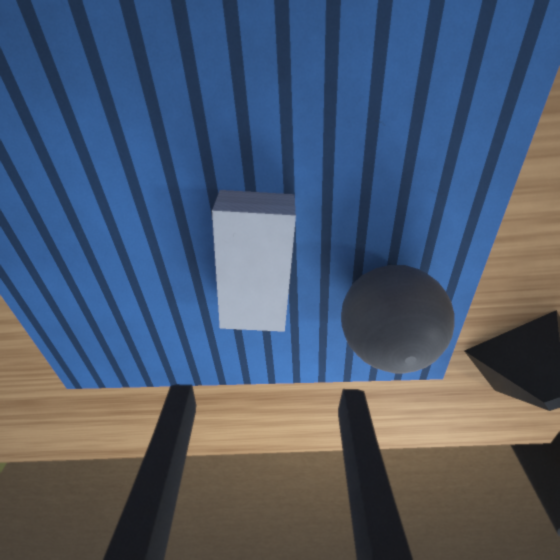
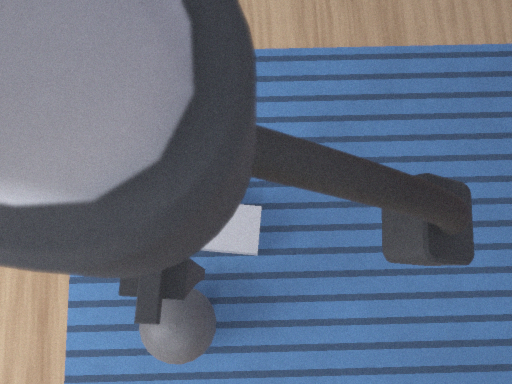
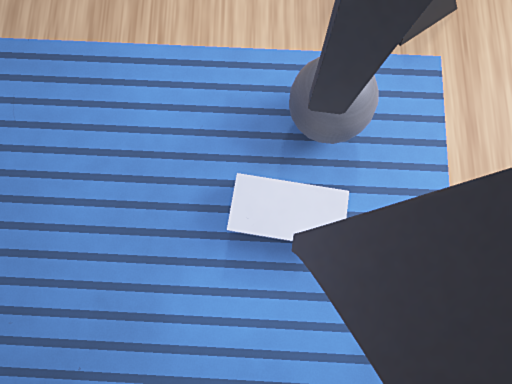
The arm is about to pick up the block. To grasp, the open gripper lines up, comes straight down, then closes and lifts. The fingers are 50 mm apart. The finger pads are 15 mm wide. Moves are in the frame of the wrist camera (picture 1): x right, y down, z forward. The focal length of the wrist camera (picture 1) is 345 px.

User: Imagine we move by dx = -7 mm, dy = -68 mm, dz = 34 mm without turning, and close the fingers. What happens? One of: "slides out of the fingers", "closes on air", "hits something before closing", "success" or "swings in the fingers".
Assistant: success

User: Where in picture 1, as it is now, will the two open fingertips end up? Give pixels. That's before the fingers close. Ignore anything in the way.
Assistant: (198, 214) and (312, 217)

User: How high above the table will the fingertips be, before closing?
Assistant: 15 mm
